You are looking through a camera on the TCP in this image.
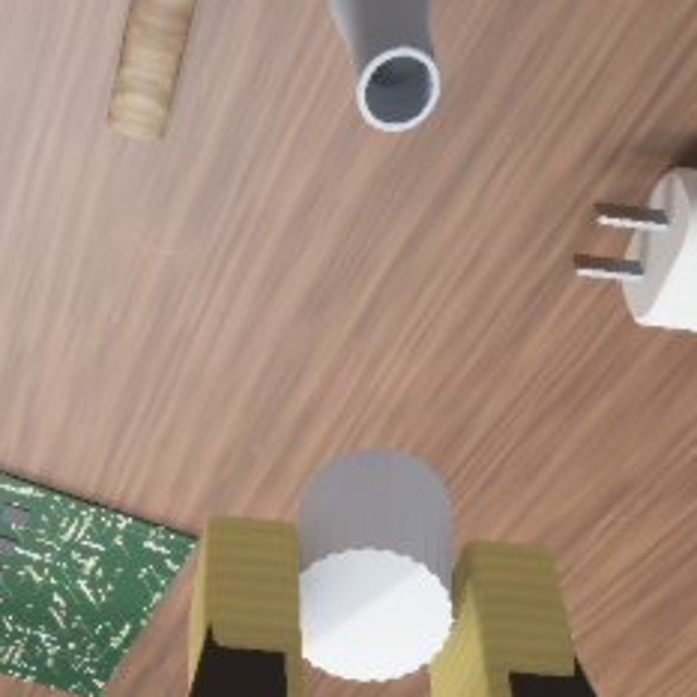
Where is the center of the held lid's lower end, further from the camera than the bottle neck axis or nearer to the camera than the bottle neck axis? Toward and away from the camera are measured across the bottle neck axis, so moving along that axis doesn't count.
further
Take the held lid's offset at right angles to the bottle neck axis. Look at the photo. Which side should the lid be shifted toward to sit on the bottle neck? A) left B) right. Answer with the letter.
B
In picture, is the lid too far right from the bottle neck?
No
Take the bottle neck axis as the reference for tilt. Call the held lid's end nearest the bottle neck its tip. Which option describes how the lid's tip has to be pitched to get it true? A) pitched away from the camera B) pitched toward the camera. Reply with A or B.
B
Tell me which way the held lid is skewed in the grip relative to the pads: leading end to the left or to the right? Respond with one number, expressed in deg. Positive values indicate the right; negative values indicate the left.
9
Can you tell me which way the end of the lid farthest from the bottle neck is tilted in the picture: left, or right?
Left
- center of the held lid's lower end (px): (373, 513)
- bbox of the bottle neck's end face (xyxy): [357, 47, 440, 132]
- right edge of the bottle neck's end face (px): (440, 80)
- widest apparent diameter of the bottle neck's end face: 90 px
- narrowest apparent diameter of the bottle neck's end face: 77 px
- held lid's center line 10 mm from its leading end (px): (369, 563)
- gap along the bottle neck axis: 81.4 mm
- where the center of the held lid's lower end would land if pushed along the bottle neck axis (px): (334, 155)
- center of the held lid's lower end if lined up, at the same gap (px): (465, 446)
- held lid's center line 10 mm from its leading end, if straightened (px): (379, 576)
